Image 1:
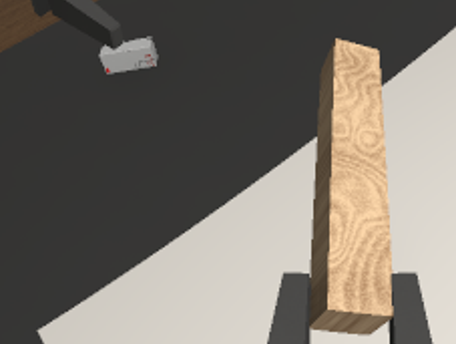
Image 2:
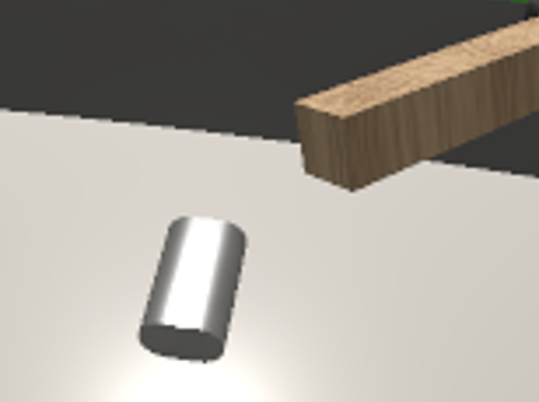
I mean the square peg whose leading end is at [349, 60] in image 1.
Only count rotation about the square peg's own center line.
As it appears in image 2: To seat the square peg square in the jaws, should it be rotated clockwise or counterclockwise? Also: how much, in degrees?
clockwise, 19.6 degrees
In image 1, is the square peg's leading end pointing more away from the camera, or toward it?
away
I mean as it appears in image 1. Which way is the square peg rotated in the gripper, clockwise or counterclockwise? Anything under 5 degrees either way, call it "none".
clockwise
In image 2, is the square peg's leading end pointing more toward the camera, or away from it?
toward
